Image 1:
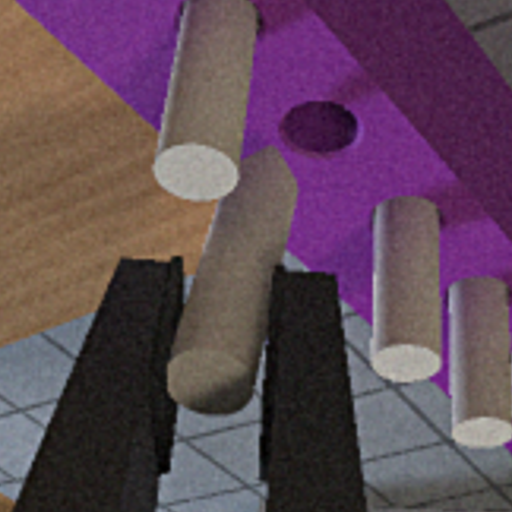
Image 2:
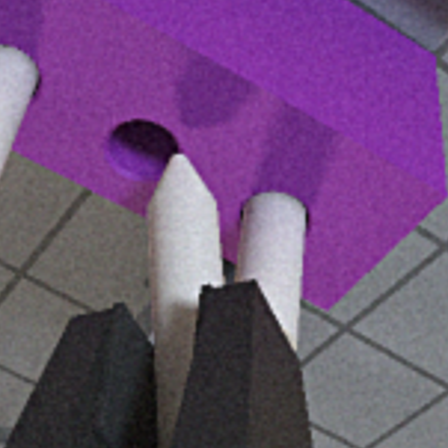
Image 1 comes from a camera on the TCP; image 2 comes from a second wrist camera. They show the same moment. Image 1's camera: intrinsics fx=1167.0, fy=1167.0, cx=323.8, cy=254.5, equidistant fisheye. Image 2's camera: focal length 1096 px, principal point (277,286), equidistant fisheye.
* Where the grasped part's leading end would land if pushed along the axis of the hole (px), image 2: (183,139)
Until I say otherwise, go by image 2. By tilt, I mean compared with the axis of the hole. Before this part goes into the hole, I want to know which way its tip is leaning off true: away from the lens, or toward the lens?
Toward the lens
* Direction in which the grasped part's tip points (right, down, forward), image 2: [-0.10, -0.85, 0.52]
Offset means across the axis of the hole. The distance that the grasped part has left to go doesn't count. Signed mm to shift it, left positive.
5.1 mm
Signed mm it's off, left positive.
-5.1 mm
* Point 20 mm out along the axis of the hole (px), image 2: (118,250)
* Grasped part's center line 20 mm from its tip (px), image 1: (245,244)
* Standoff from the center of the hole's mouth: 4.4 mm
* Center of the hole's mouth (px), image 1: (321,130)
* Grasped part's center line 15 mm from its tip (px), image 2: (184,253)
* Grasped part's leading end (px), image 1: (270,153)
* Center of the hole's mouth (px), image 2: (142,151)
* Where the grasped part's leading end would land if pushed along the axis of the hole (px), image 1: (273,128)
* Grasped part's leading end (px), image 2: (178,159)
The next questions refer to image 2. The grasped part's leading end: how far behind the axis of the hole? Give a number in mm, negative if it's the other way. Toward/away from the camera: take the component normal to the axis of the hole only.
-3.6
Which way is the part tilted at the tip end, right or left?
Left
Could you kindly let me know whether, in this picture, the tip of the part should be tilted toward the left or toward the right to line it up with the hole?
The tip should be tilted toward the right.
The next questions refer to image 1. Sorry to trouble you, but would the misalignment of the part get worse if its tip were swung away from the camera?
Yes
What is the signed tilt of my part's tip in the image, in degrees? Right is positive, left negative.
5°
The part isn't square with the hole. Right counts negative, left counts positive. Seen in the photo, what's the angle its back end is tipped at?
5°
